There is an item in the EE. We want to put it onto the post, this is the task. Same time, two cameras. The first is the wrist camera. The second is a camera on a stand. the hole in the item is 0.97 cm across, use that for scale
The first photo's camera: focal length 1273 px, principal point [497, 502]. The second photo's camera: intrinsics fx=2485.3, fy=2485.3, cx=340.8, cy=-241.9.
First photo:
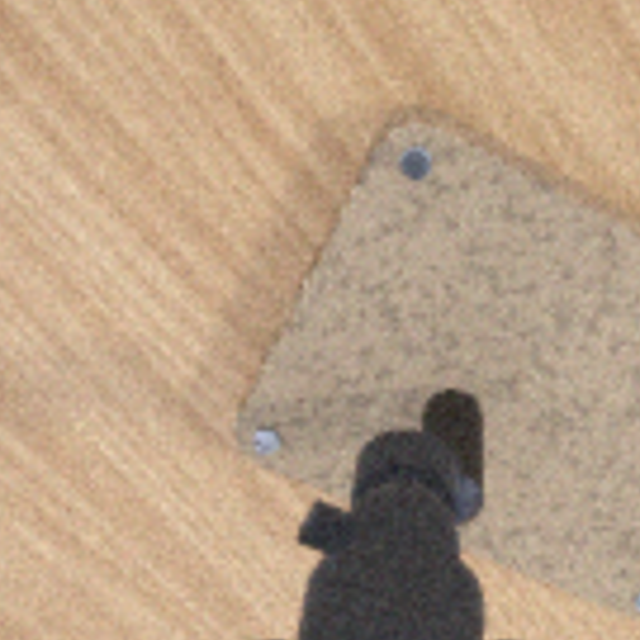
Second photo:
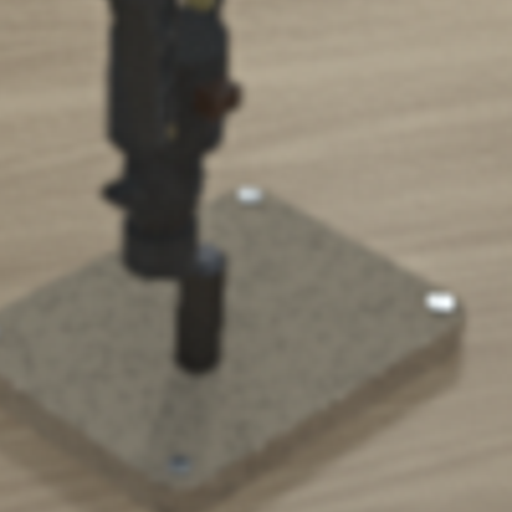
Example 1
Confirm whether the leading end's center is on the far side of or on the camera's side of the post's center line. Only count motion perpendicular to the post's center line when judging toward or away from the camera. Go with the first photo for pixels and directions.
camera's side
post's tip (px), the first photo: [450, 507]
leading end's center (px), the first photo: [407, 470]
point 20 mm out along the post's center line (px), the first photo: [449, 604]
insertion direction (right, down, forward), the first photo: [-0.02, -0.61, 0.79]
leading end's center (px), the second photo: [159, 260]
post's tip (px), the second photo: [203, 251]
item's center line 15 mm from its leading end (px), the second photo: [162, 189]
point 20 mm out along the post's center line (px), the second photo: [209, 156]
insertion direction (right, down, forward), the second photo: [-0.07, 0.92, 0.38]
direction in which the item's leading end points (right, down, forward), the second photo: [-0.07, 0.92, 0.39]
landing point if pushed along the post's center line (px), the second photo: [159, 261]
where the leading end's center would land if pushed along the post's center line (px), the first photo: [407, 469]
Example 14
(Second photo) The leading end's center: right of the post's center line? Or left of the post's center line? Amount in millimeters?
8.0 mm left
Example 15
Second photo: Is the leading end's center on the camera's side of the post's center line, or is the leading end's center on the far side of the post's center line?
camera's side
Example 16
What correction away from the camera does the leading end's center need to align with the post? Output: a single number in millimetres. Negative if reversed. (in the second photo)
3.8
